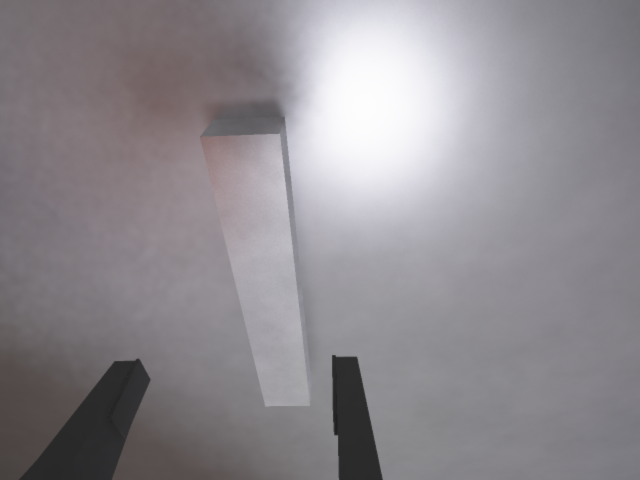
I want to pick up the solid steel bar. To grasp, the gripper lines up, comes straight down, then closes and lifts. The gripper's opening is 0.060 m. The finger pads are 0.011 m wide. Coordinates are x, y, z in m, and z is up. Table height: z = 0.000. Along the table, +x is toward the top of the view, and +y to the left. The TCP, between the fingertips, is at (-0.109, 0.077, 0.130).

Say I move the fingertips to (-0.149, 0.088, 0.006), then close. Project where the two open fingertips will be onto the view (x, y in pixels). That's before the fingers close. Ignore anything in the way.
(220, 241) and (311, 238)

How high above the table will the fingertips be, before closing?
0.006 m

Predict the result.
It swings in the fingers, since they grip too far from its center of mass.

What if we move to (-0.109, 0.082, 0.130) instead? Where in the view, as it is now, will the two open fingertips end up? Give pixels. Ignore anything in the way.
(129, 368) and (315, 365)

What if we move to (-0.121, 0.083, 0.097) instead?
(170, 317) and (315, 313)
